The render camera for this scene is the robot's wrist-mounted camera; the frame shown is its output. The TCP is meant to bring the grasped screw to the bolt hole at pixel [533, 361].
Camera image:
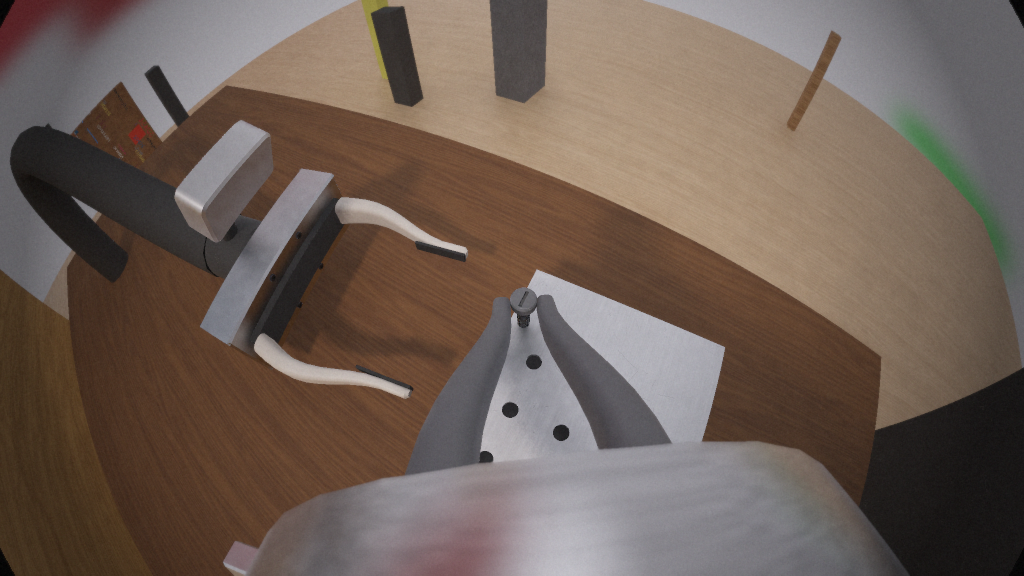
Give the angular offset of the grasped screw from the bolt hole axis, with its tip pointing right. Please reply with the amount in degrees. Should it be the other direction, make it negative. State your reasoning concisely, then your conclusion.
Tip at (523, 322)
20 mm back along its center line: (523, 304)
If it were straight, that would be at (523, 304)
The difference has a component of 0.0 px left
At about 2.32 px/mm, that's 0.0 / 2.32 = 0.0 mm
Its top leans asin(0.0 / 20) = 0° that way
Answer: 0
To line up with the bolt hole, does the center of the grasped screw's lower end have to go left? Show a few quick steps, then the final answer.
Tip at (523, 322), bolt hole at (533, 361)
Gap along the axis ≈ 0.6 mm
Pushed straight in, it lands at (523, 323)
Its miss has a component of 12.0 px left
Scale that way ≈ 2.12 px/mm
Offset = 12.0 / 2.12 = 5.7 mm
Answer: no
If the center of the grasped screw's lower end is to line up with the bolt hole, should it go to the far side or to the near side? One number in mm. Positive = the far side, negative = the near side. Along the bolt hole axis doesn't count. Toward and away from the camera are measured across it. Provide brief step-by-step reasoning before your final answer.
Tip at (523, 322), bolt hole at (533, 361)
Gap along the axis ≈ 0.6 mm
Pushed straight in, it lands at (523, 323)
Its miss has a component of 38.3 px to the far side
Scale that way ≈ 1.99 px/mm
Offset = 38.3 / 1.99 = 19.2 mm
Answer: -19.2
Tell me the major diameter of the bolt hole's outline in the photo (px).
16
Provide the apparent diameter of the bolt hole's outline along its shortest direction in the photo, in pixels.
15
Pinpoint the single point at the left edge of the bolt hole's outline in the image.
(525, 361)
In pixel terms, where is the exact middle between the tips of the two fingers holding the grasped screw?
(523, 305)
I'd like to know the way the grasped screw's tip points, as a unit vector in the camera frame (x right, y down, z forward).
[0.03, 0.48, 0.88]
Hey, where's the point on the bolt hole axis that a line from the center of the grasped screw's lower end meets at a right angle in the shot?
(533, 361)
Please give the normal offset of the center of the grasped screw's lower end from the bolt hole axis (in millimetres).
20.1
